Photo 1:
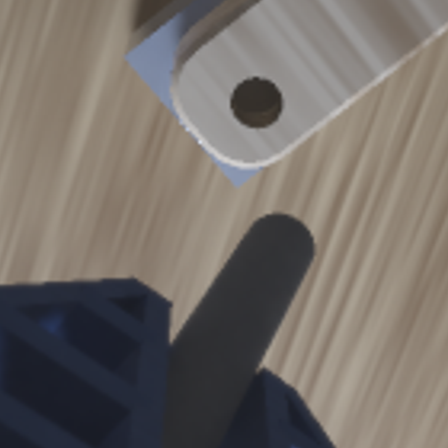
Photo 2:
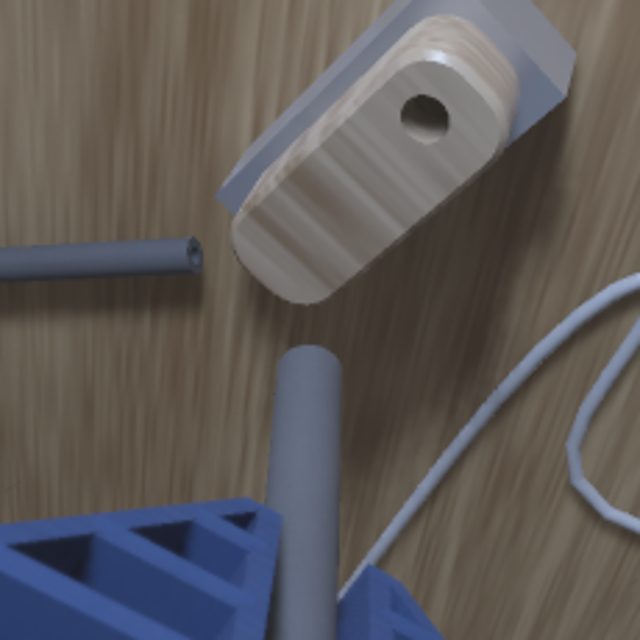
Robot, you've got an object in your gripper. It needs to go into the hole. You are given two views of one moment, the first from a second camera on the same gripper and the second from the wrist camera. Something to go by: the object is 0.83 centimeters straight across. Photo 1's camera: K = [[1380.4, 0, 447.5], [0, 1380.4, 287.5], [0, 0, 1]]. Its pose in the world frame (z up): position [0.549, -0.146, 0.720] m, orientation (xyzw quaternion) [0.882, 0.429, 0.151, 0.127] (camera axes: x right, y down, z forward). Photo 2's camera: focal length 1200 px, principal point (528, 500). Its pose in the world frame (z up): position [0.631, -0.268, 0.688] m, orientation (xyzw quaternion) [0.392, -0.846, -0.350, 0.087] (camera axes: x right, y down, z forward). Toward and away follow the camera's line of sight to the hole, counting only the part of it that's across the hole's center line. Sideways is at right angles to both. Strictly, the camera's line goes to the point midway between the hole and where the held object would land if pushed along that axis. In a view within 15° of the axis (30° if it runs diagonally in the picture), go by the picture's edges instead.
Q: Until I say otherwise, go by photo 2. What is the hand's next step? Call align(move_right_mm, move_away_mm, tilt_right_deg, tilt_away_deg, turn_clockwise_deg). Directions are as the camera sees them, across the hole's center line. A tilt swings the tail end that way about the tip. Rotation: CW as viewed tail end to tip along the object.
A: align(0.2, -0.7, -11, 7, 0)
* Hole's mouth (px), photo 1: (256, 103)
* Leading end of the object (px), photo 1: (279, 247)
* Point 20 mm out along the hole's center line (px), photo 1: (260, 133)
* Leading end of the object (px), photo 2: (310, 372)
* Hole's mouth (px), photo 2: (425, 119)
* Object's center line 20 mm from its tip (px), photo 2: (304, 470)
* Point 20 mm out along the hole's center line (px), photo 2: (401, 171)
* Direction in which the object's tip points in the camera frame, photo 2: [-0.11, -0.65, 0.75]
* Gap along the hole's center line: 75.1 mm
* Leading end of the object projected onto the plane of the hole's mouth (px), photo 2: (422, 122)
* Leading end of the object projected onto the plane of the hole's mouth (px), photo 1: (259, 100)
